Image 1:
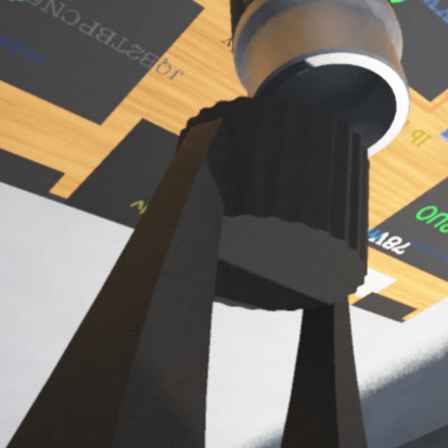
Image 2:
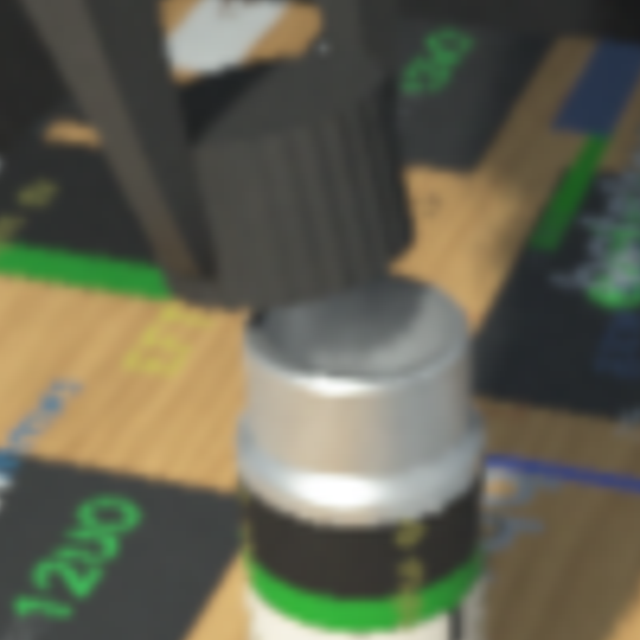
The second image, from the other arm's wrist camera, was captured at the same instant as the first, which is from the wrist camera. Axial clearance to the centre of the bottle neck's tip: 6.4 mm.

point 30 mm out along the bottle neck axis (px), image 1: (355, 230)
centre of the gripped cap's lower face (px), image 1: (274, 159)
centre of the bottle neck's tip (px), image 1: (331, 116)
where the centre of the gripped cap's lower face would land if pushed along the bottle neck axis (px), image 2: (292, 292)
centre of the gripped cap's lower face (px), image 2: (290, 256)
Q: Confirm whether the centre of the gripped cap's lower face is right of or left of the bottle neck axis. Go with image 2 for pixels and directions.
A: left
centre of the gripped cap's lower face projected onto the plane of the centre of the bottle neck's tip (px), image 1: (272, 137)
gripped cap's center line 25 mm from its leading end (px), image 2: (254, 100)
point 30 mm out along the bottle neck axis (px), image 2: (350, 144)
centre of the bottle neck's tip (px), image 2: (356, 324)
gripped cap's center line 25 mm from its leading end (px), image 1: (260, 267)
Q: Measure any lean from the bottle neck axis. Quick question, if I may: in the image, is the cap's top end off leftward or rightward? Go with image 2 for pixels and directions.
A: It is off 9.6° leftward.
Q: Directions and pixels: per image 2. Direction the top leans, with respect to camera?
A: Away from the camera.
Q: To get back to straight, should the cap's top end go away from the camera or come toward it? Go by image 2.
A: Toward
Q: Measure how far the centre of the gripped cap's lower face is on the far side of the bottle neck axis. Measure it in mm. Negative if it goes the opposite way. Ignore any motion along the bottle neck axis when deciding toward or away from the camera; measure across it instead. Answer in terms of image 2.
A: 10.0
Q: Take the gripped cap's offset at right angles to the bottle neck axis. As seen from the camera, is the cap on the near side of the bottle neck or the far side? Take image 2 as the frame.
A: far
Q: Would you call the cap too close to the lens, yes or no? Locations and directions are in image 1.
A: No
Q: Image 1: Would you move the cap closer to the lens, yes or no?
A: Yes
